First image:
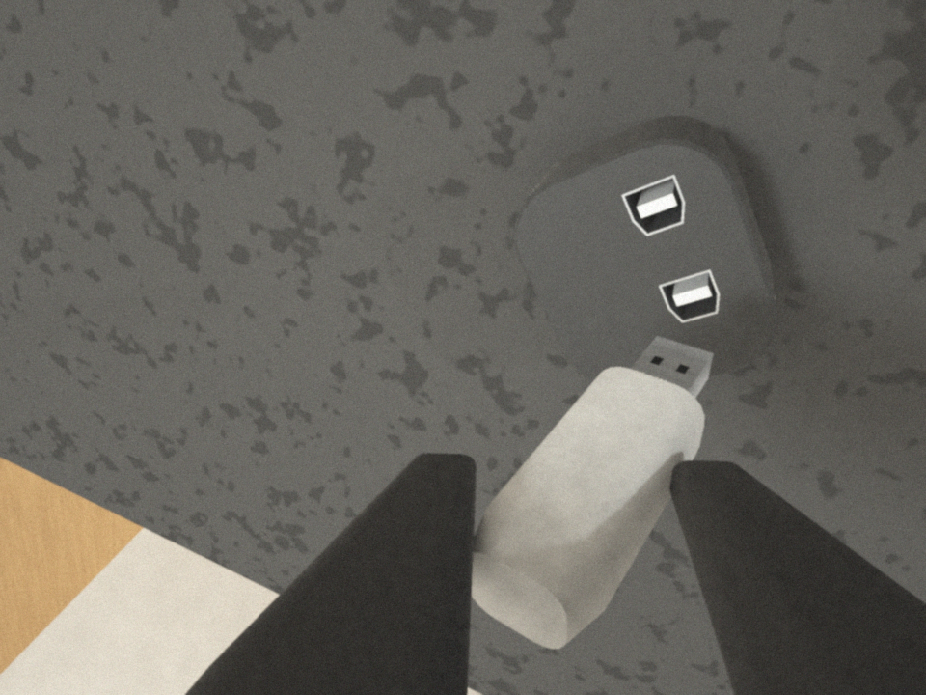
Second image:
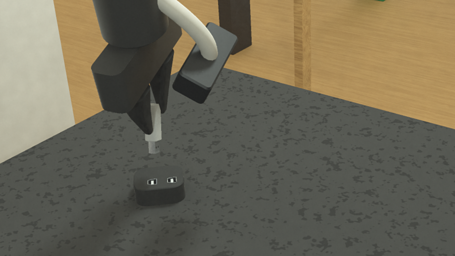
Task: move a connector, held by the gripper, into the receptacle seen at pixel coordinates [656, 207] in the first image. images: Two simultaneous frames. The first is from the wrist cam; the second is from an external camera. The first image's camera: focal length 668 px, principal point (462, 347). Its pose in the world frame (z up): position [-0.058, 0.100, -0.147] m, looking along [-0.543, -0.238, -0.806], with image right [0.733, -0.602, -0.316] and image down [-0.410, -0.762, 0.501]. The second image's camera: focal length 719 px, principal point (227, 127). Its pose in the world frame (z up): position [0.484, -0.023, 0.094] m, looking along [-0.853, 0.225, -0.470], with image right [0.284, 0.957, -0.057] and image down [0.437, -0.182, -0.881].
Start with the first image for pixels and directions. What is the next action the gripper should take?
Tilt the connector's rear end 17° right and 5° closer to the camera, pivoting on its leading end. Turn it 28° counterclockwise, as seen from its rear end. Shift the connector 7.6 mm left and 11.4 mm closer to the camera. Then slide it straight in.
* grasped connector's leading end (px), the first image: (681, 364)
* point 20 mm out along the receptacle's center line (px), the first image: (645, 251)
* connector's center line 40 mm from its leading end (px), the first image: (539, 564)
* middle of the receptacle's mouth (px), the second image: (171, 179)
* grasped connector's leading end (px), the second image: (153, 152)
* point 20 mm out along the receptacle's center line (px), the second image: (169, 161)
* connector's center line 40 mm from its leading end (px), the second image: (152, 109)
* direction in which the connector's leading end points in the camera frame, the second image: [0.02, 0.98, 0.18]
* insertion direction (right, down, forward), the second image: [0.06, 0.88, 0.47]
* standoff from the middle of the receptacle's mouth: 31.7 mm
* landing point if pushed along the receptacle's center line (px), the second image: (157, 182)
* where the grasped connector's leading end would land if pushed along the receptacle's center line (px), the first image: (690, 272)
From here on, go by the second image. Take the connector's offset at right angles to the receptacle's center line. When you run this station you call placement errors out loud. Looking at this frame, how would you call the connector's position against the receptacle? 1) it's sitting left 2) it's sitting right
1
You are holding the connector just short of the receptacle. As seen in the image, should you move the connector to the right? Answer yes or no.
Yes
